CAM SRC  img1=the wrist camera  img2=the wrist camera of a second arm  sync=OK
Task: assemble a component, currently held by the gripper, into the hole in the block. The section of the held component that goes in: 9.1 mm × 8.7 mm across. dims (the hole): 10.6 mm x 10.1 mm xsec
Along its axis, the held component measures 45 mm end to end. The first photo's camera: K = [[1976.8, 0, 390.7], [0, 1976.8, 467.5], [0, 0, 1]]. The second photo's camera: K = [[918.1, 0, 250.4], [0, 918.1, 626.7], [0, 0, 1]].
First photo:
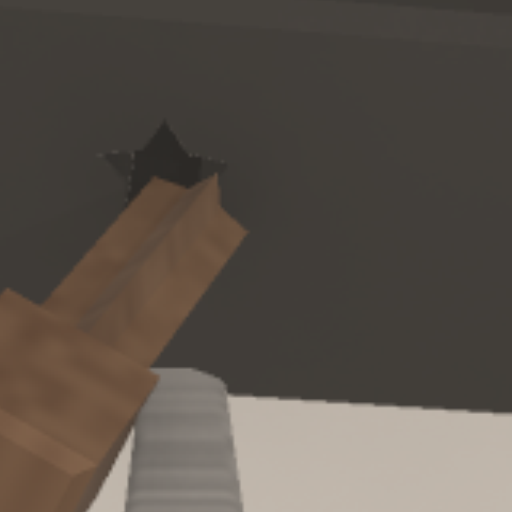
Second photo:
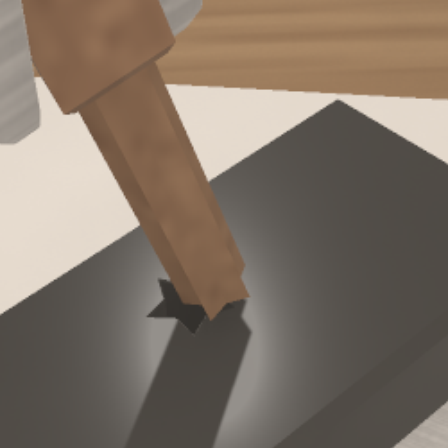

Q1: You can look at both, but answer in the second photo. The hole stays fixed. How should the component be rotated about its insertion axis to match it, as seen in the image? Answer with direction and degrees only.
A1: counterclockwise 21 degrees
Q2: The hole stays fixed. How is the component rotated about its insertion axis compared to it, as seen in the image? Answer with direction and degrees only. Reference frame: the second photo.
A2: clockwise 21 degrees
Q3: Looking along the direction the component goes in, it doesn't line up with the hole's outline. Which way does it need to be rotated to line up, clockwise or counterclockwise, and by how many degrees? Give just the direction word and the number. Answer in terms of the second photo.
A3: counterclockwise 21
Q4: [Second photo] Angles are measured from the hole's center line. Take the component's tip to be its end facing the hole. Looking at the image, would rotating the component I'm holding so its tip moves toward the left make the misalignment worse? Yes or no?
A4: No
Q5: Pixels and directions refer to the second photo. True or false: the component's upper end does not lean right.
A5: true
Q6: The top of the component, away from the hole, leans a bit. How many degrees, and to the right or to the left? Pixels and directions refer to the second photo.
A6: 19° to the left
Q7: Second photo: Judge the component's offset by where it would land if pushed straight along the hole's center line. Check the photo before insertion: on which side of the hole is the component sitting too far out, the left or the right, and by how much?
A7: The right, 3.8 mm
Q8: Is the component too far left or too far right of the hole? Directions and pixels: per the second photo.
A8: right
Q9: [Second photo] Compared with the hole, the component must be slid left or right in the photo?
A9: Left
